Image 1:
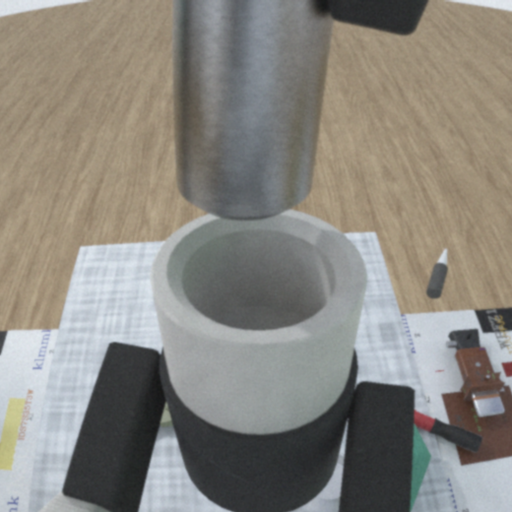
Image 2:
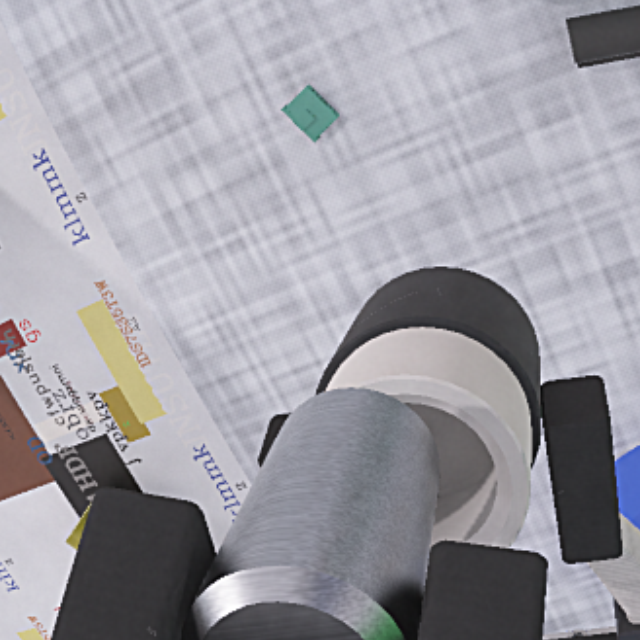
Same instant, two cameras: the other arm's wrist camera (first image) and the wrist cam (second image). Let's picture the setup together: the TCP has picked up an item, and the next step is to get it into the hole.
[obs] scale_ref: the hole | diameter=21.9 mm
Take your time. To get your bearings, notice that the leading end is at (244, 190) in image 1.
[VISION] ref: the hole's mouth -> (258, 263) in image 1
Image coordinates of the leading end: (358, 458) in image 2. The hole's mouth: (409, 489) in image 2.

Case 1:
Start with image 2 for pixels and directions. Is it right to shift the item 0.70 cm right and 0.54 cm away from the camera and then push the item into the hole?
Yes. It's already straight, so go ahead.

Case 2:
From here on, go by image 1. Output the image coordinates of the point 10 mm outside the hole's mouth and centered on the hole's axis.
(259, 202)

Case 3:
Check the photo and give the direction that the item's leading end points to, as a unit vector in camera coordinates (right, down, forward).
[-0.12, 0.74, 0.66]

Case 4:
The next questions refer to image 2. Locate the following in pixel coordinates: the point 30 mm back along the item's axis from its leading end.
(315, 598)

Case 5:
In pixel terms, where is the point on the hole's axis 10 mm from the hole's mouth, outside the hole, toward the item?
(399, 527)

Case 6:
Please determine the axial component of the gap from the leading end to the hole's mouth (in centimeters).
0.67 cm

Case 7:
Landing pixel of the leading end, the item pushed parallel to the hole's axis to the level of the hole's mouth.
(367, 435)

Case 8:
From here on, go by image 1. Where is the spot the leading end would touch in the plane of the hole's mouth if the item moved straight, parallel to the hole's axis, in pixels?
(244, 228)
